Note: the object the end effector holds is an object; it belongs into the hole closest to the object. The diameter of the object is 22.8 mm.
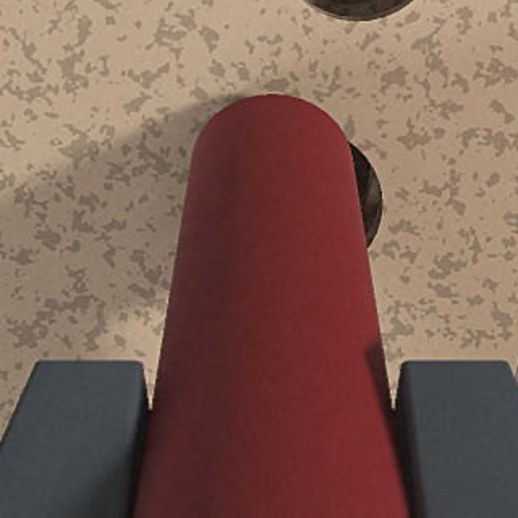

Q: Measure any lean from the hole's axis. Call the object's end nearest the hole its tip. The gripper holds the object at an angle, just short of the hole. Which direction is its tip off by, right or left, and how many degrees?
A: Left, 2 degrees
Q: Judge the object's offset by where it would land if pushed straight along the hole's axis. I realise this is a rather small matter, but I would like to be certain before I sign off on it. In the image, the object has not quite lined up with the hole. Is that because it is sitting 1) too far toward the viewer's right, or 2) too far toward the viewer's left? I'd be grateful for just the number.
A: 2
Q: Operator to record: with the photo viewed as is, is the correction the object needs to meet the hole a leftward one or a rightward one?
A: Rightward
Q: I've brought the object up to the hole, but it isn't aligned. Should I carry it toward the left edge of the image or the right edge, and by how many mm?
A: The right edge, 5 mm
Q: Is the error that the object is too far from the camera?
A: No
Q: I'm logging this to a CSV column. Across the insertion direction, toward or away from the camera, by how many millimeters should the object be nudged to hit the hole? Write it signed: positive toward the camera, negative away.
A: -6
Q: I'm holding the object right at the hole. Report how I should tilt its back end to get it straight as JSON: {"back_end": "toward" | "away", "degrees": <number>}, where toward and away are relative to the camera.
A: {"back_end": "toward", "degrees": 13}
